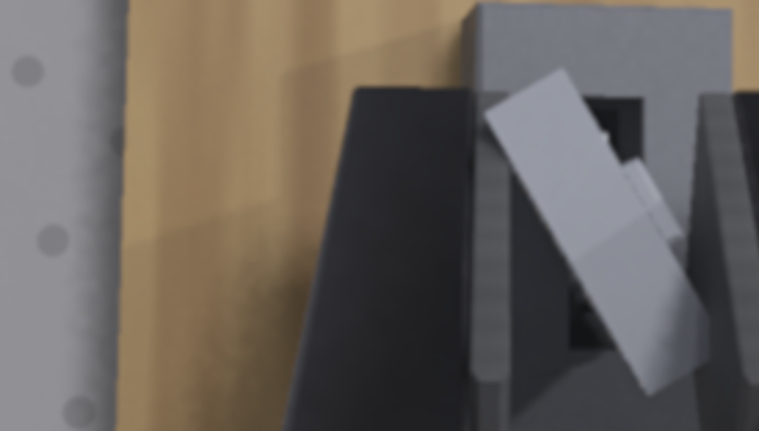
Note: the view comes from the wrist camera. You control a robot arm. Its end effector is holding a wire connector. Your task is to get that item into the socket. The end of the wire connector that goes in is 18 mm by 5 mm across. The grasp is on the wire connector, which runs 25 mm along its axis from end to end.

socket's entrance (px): (606, 222)

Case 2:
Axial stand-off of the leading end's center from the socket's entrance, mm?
Hard to tell from nearly end-on: about 0 to 9 mm. A side view would settle it.

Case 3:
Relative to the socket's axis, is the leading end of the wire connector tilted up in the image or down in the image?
up

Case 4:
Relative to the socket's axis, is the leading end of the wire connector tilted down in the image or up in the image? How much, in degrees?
2.5 degrees up
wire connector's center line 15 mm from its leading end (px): (596, 229)

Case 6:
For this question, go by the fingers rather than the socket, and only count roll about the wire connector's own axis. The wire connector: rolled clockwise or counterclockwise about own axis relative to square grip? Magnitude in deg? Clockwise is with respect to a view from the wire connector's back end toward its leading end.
30.8 degrees counterclockwise
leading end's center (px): (585, 227)

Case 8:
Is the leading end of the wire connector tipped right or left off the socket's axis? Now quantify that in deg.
7.6 degrees right

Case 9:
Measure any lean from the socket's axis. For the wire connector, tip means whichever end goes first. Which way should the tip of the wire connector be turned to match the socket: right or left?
Left
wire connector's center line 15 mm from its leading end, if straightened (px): (627, 219)
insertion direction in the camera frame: [-0.13, 0.12, 0.98]

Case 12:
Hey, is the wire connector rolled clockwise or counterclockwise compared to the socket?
counterclockwise
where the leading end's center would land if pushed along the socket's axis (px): (583, 227)
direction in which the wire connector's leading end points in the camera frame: [0.01, 0.08, 1.00]
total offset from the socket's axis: 1.8 mm
